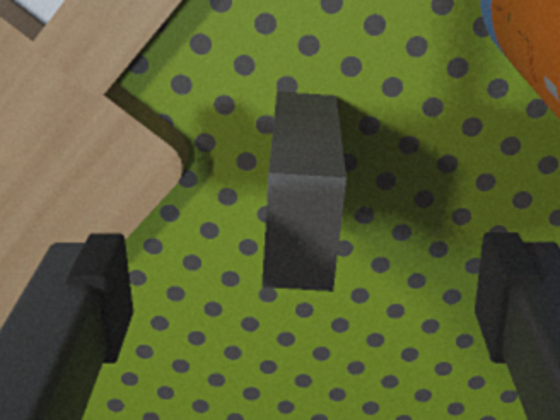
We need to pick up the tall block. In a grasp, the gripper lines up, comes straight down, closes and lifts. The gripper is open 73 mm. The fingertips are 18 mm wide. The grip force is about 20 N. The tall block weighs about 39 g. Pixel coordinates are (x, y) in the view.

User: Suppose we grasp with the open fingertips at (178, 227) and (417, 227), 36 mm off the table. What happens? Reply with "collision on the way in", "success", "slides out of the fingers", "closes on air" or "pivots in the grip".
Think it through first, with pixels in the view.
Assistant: Way in: clear.
The fingers overlap it by 25 mm from their tips.
Width at the pads: 20 mm
Once gripped, the pads press on it head-on.
Weight: about 39 g
Center of mass: (302, 182), 13 mm horizontally from the middle of where it's gripped
The pads can hold that.
Answer: success
